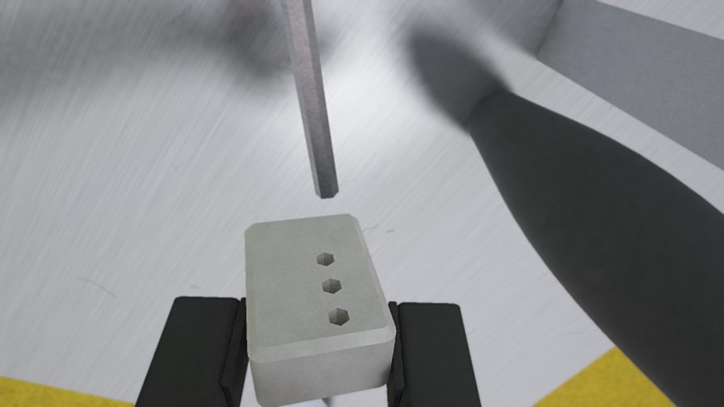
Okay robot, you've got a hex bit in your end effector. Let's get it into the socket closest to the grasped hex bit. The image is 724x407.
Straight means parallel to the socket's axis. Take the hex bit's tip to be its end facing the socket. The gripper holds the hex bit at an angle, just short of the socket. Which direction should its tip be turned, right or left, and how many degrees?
Left, 8 degrees
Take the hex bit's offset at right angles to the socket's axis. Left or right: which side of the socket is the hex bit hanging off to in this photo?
left
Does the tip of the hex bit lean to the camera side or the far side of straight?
It leans to the camera side, by 2°.
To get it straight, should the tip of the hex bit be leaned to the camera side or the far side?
Lean it 2° to the far side.
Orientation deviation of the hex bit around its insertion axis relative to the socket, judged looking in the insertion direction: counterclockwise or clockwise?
counterclockwise
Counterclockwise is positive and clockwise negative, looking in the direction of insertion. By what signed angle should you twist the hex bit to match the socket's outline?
-21°
